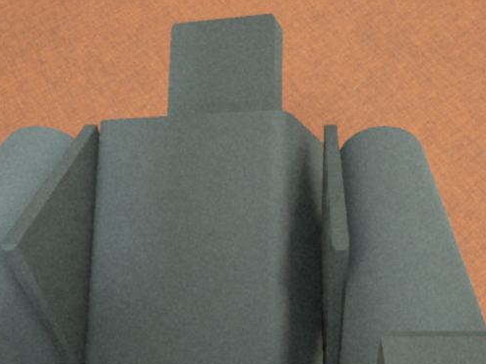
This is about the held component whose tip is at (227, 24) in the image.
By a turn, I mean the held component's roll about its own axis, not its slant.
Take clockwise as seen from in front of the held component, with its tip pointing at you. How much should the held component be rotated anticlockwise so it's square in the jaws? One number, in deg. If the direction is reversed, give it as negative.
13

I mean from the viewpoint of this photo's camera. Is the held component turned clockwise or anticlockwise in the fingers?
Anticlockwise

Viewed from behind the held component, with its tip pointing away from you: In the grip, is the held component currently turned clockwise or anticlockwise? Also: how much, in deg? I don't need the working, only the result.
Anticlockwise, 13°

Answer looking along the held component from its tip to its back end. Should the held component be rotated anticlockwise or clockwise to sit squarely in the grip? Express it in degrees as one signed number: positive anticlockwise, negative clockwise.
13
